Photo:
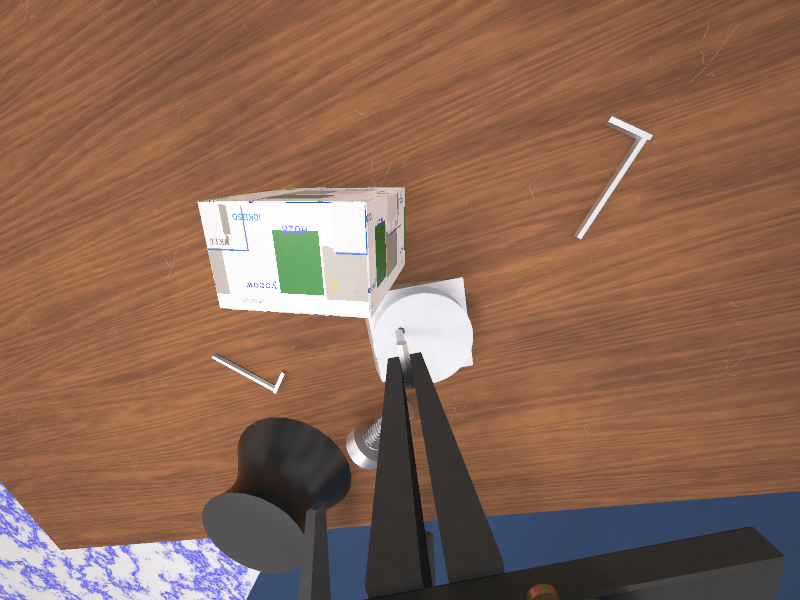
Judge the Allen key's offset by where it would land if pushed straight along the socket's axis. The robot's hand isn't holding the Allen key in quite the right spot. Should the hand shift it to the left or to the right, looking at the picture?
It should shift it to the right.
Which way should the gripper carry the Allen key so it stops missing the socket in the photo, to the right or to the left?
It should carry it to the right.
